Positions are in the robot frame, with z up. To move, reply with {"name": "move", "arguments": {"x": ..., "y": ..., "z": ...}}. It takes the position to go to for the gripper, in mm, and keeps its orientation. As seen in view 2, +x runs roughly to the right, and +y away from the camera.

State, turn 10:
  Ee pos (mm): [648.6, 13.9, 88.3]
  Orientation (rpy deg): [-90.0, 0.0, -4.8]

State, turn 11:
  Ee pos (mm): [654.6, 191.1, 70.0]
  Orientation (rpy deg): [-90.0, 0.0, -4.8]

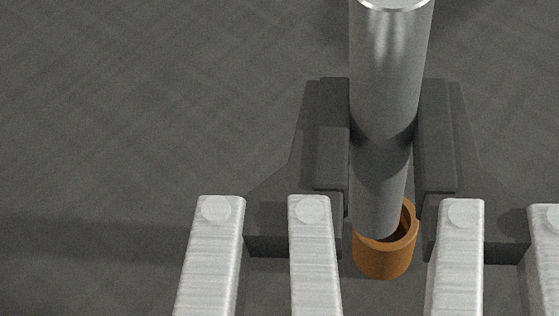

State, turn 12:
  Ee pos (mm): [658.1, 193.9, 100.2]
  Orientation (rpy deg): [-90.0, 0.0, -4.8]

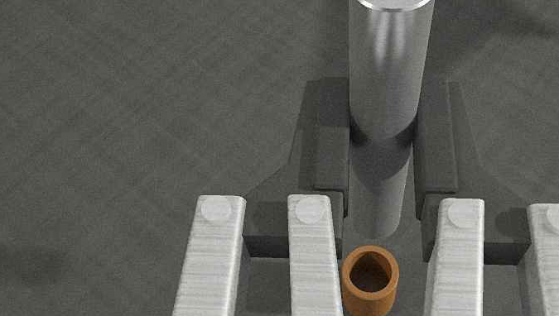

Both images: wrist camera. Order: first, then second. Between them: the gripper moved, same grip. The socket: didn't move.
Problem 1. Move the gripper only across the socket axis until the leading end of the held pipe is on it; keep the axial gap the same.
{"name": "move", "arguments": {"x": 657.8, "y": 193.6, "z": 100.2}}
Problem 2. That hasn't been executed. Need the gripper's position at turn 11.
[654.6, 191.1, 70.0]
